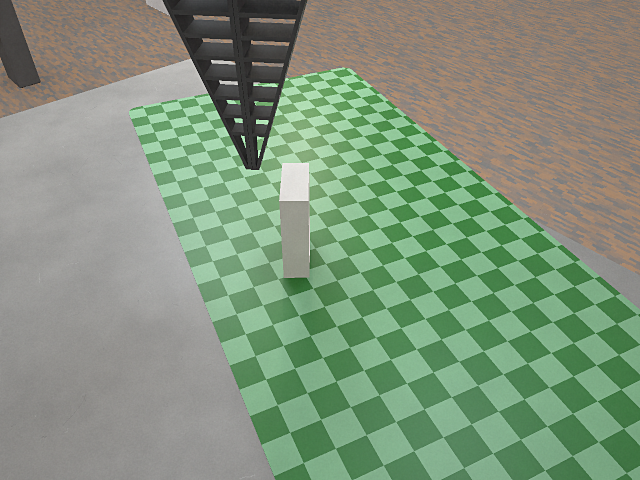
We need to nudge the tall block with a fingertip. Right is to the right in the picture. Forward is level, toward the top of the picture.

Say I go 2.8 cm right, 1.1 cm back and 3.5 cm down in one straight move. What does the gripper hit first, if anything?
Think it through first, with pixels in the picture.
Path of the gripper's tip: [253, 166] to [301, 223]
Height above the table: 7.1 cm to 3.6 cm
After 1.8 cm, a finger hits the tall block at [281, 180].
Answer: The tall block
